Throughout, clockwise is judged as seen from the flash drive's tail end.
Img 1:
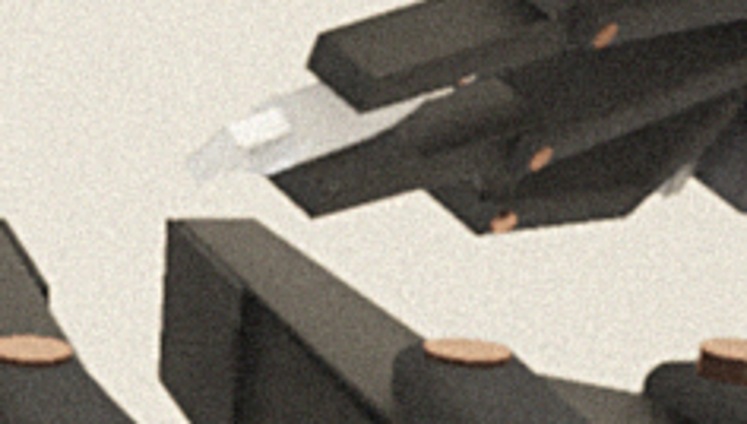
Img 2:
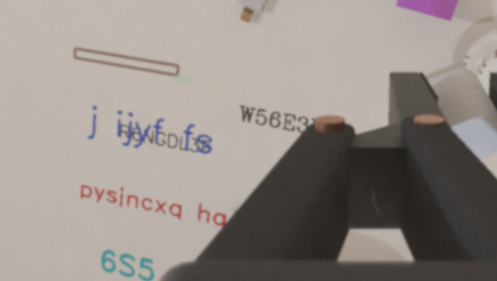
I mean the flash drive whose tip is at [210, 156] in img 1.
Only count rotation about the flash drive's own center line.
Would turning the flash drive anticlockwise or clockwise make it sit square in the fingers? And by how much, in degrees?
24° clockwise

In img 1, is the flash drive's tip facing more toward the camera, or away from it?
Toward

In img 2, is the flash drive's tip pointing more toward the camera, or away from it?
Away

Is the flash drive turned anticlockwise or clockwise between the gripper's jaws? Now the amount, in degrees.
24° anticlockwise
